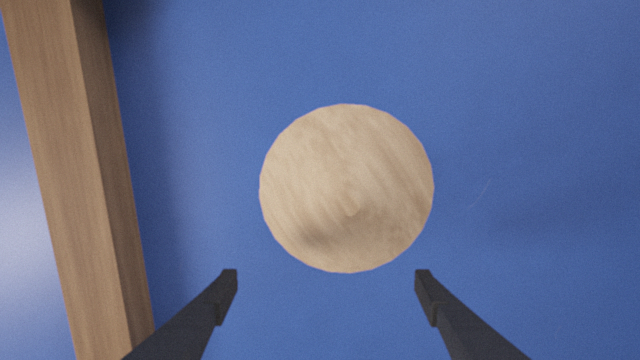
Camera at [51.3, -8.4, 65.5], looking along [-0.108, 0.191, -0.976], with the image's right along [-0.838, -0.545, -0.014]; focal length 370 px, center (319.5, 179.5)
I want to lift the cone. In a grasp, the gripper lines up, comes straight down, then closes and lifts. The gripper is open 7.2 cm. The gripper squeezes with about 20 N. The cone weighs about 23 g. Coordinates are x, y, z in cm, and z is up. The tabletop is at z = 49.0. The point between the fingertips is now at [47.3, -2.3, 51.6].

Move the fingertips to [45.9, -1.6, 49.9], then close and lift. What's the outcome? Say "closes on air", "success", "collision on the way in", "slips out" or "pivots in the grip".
closes on air

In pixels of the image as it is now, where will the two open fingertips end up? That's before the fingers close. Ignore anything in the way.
[263, 288] and [419, 289]

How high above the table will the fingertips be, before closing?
0.9 cm
